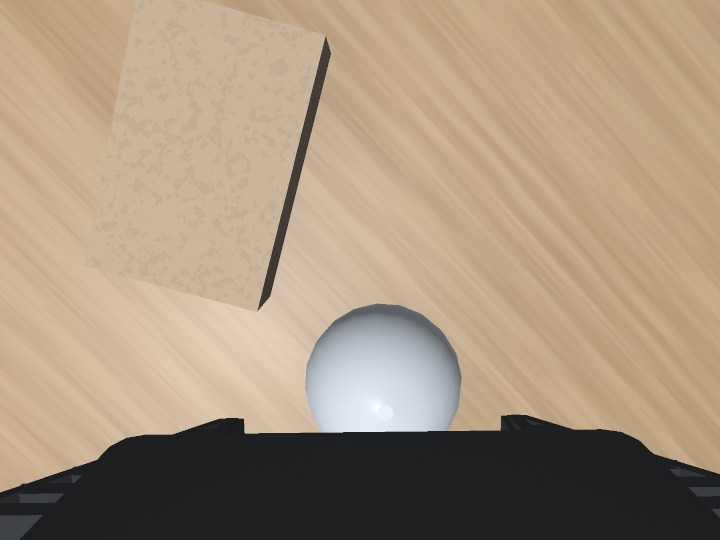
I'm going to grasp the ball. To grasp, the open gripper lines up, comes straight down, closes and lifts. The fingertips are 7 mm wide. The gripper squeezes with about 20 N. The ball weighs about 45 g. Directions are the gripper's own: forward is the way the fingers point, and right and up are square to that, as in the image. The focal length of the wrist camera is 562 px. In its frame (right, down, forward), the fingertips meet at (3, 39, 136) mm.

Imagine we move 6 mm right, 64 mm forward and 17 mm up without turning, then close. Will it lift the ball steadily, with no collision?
No.

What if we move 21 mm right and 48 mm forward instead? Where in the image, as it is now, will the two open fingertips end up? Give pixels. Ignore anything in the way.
(340, 366) and (530, 363)

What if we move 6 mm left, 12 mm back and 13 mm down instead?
(209, 506) and (483, 504)

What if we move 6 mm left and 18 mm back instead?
(197, 469) and (490, 466)

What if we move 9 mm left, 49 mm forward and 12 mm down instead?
(252, 400) and (438, 398)

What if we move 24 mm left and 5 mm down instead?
(149, 452) and (401, 449)

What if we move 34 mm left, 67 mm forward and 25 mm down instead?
(194, 417) and (362, 415)
